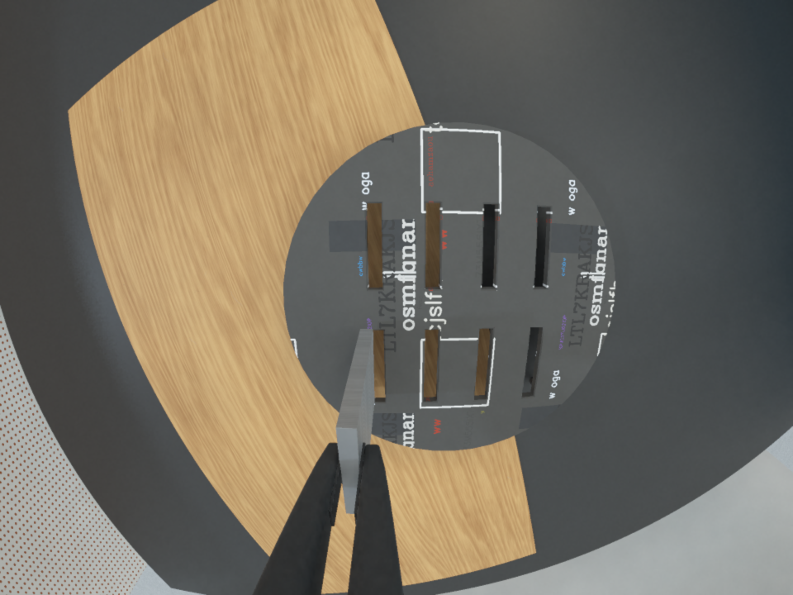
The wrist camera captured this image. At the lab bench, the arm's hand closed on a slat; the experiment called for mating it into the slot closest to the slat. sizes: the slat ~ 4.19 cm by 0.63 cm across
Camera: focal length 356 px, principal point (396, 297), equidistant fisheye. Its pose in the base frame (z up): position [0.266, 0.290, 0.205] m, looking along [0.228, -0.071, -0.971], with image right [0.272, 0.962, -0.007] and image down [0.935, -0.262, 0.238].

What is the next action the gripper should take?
Tilt the slat's tail end 3° toward the camera, pivoting on its tip. Shift the slat 5.2 mm right and 3.4 mm away from the camera. Then push it straight in.
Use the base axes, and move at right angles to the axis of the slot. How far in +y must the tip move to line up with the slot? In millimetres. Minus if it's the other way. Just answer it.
3.2
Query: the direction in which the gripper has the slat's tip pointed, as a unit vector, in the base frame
[-0.06, 0.01, -1.00]
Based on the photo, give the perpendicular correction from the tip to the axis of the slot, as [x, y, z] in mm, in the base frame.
[5.3, 3.2, 0.0]
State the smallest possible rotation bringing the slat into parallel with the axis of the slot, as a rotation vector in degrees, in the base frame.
[-1, -3, 0]
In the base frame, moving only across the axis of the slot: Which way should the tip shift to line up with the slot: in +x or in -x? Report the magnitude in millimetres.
+x, 5.3 mm
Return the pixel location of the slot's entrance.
(377, 368)
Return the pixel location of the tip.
(367, 366)
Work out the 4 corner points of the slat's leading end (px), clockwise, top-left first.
(360, 328), (373, 328), (374, 400), (362, 399)
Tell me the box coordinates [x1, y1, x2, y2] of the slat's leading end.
[360, 328, 374, 400]
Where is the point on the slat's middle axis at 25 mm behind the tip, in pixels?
(363, 392)
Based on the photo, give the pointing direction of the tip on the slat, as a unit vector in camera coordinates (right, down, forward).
[0.00, -0.30, 0.95]
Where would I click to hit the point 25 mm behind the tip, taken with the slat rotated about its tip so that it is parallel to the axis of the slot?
(363, 389)
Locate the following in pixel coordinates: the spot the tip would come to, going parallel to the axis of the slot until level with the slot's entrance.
(368, 360)
